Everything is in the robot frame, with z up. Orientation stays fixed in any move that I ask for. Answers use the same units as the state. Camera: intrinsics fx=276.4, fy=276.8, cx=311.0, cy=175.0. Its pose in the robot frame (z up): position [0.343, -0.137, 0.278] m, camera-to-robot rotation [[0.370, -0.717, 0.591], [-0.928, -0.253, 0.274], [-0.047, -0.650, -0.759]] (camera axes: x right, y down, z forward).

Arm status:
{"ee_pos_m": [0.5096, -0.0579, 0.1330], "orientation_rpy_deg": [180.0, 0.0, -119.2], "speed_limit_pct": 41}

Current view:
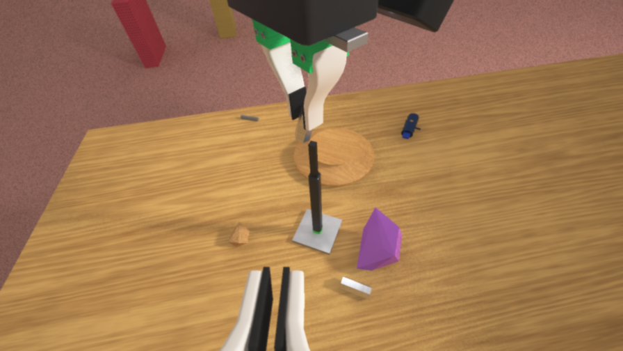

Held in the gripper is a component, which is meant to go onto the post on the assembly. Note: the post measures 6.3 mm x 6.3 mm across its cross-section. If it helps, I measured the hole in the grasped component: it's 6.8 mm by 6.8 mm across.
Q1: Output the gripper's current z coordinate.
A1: 0.1330

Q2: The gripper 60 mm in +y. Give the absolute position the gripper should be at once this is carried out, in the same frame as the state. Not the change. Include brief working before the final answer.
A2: Now at [0.5096, -0.0579, 0.1330]
Move by [0.0000, 0.0600, 0.0000]
x: 0.5096 + 0.0000 = 0.5096
y: -0.0579 + 0.0600 = 0.0021
z: 0.1330 + 0.0000 = 0.1330
Answer: [0.5096, 0.0021, 0.1330]
